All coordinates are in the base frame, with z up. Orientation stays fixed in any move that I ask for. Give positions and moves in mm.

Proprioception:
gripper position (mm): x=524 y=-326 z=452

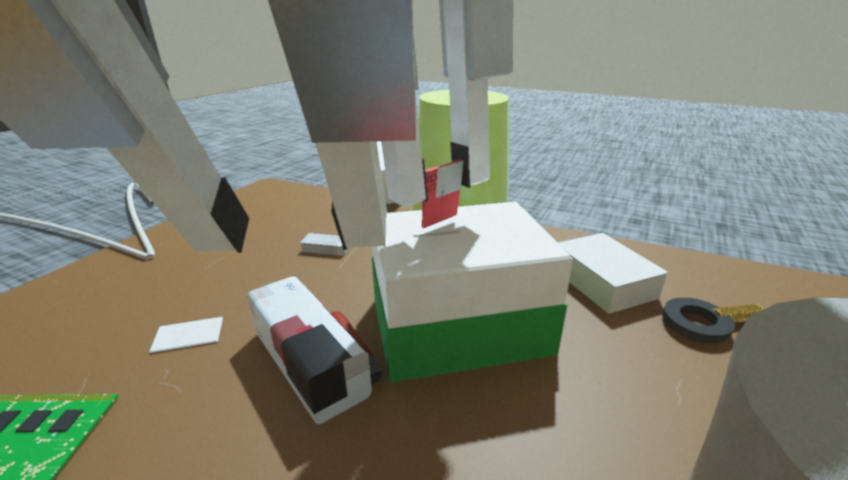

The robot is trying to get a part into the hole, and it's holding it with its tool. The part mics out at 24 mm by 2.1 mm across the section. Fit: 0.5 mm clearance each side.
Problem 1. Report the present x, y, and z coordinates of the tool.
x=524 y=-326 z=452
